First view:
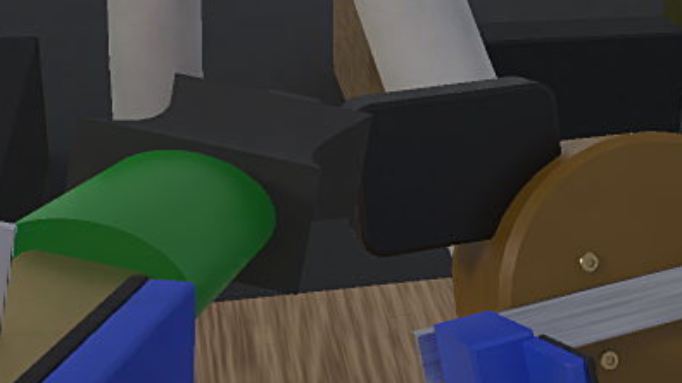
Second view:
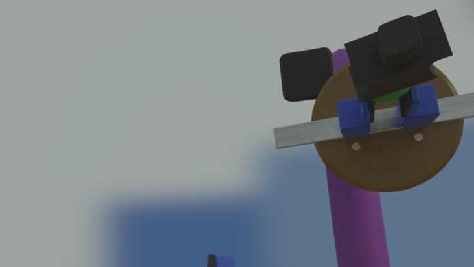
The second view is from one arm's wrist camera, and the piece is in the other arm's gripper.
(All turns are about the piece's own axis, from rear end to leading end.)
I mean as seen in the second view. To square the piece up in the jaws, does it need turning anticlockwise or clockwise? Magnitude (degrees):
8.4 degrees clockwise

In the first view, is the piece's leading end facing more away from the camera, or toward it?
away

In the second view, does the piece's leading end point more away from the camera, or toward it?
toward
